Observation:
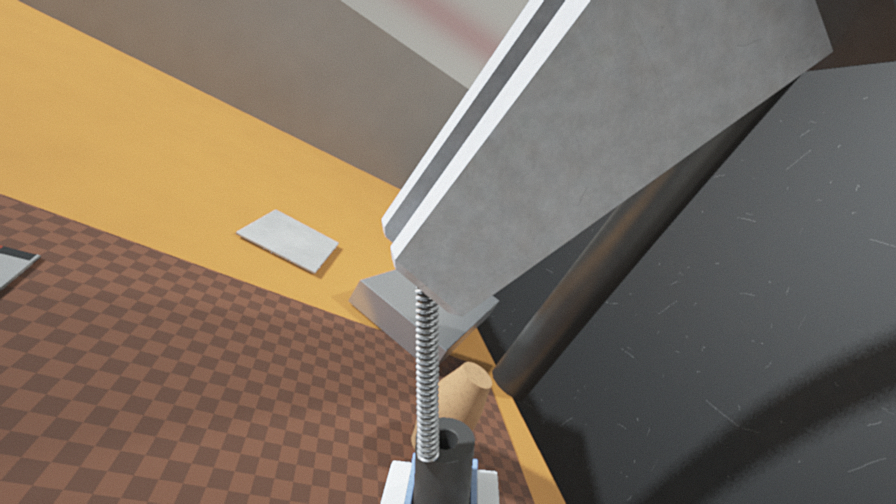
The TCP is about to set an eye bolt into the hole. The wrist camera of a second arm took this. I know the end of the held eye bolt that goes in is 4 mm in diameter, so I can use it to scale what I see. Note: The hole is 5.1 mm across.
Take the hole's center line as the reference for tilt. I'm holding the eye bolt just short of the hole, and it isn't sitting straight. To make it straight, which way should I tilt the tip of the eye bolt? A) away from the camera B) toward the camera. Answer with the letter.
A

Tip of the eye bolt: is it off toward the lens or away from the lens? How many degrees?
Toward the lens, 5.4°

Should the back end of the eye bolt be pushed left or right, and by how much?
Right, 2.8°

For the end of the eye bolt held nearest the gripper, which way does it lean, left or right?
left

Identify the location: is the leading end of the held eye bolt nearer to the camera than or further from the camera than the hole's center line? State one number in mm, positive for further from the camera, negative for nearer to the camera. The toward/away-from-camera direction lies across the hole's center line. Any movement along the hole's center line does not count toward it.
-4
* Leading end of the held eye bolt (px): (428, 455)
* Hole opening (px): (445, 438)
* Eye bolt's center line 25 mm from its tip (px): (427, 326)
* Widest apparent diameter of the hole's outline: 26 px
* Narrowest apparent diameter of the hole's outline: 20 px
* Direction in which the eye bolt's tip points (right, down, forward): [-0.01, 0.98, 0.22]
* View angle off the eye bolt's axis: 49.6°
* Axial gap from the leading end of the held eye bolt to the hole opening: 0 mm
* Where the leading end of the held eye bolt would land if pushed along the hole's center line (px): (428, 456)
